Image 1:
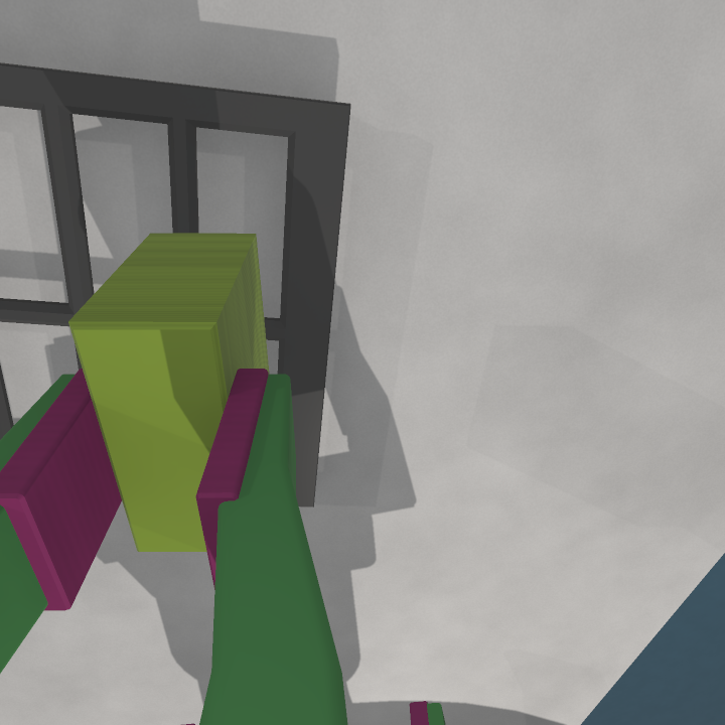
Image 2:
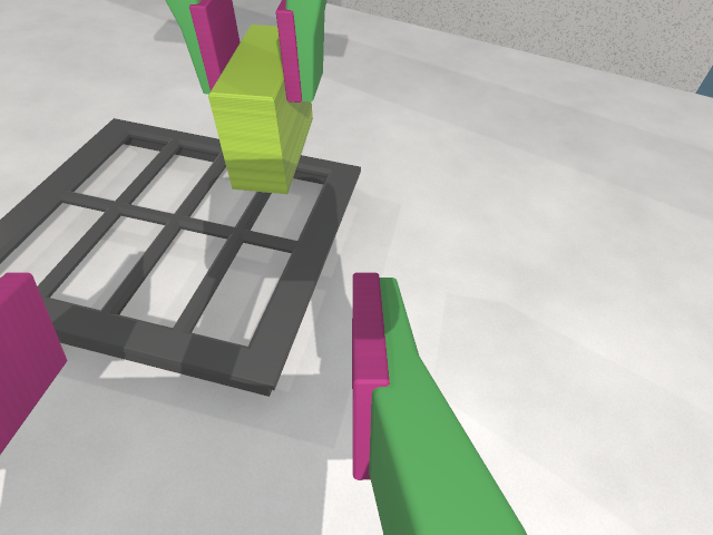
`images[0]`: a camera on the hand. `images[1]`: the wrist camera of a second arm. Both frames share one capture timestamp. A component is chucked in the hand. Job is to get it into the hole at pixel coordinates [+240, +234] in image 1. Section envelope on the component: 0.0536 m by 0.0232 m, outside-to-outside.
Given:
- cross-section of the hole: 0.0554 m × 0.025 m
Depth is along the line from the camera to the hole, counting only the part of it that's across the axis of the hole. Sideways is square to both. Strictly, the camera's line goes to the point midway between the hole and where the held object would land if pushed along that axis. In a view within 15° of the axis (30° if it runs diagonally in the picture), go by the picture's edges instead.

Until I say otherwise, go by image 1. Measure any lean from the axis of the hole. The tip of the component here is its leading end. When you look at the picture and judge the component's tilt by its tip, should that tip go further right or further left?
The tip should go further left.

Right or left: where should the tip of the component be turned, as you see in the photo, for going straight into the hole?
left

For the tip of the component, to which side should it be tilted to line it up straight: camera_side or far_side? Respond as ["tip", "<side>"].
["tip", "far_side"]

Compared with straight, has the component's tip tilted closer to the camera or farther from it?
Closer to the camera.

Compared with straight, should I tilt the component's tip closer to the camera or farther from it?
Farther from the camera.

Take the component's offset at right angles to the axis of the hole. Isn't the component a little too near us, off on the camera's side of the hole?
No

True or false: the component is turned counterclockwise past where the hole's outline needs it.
True

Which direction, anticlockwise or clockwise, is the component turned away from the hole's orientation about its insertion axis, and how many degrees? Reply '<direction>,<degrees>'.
anticlockwise,6
